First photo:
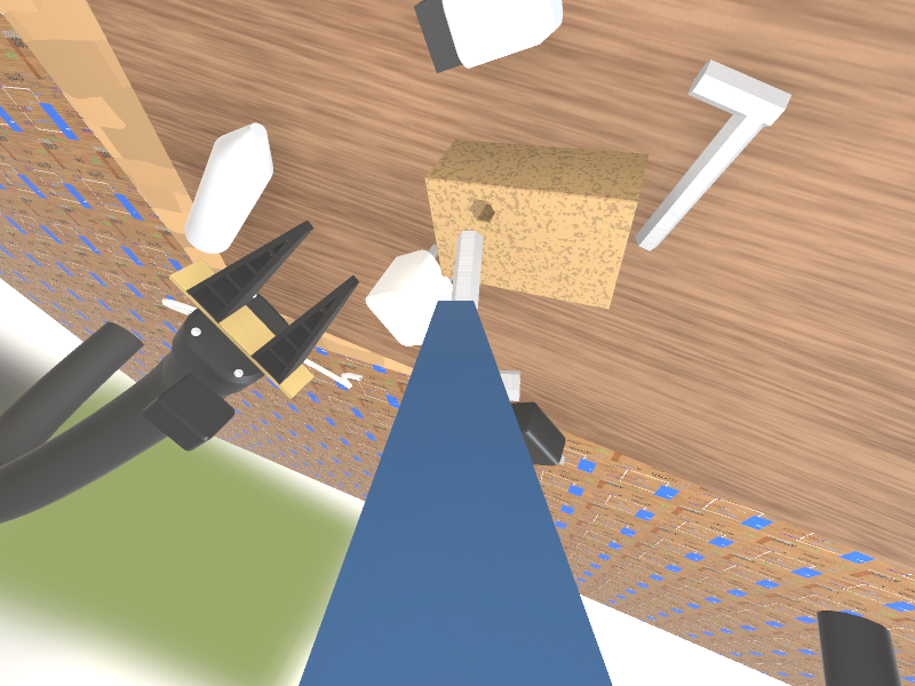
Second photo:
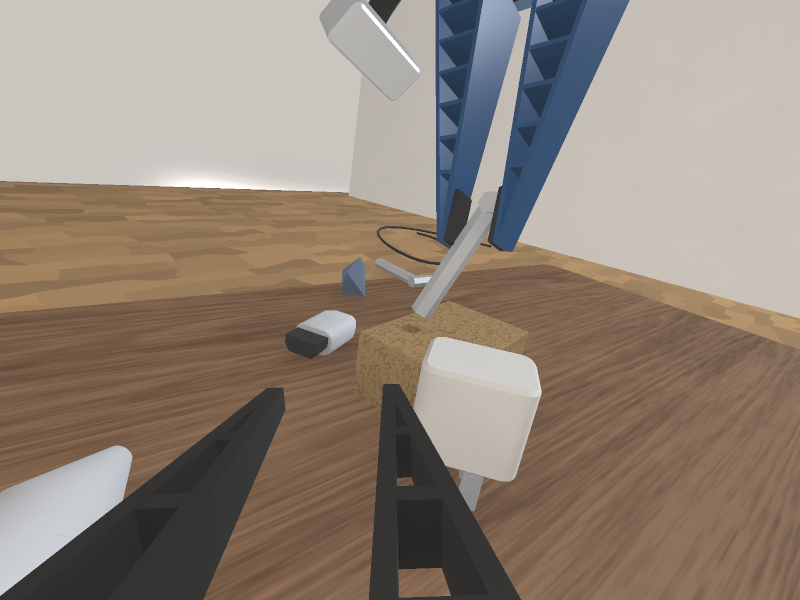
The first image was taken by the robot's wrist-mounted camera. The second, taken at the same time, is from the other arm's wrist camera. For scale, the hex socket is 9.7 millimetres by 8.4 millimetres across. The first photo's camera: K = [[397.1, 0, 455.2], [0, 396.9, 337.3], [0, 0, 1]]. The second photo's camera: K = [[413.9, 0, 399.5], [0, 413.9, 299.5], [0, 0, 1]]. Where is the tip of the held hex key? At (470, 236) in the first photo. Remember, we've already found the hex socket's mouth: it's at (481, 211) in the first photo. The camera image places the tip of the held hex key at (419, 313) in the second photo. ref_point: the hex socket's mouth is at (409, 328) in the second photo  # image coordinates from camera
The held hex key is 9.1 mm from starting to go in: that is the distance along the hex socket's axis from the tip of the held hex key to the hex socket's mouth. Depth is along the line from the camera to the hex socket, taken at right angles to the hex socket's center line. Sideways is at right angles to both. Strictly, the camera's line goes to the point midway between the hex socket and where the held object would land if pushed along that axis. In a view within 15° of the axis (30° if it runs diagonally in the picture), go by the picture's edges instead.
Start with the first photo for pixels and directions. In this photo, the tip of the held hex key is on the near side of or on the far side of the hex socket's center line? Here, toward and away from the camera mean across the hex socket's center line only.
Far side
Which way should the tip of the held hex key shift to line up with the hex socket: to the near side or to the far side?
Near side
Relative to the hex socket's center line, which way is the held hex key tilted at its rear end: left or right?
Right
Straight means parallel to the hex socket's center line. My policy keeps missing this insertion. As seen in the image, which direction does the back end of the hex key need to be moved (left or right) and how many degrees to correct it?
Left, 21 degrees
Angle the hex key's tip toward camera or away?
away
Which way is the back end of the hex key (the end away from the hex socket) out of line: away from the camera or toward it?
Away from the camera
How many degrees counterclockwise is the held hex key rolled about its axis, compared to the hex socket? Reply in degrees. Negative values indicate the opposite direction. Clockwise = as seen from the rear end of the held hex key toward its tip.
0
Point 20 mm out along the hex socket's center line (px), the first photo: (460, 245)
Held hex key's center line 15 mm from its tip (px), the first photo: (467, 273)
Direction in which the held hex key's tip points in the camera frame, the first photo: [0.09, -0.93, 0.37]
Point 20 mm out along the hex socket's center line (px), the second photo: (417, 286)
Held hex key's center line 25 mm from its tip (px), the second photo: (452, 265)
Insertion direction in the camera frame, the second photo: [-0.15, 0.93, 0.34]
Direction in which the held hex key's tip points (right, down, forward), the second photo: [-0.52, 0.80, 0.29]
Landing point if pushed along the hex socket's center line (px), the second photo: (416, 332)
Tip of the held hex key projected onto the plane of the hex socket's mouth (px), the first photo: (479, 221)
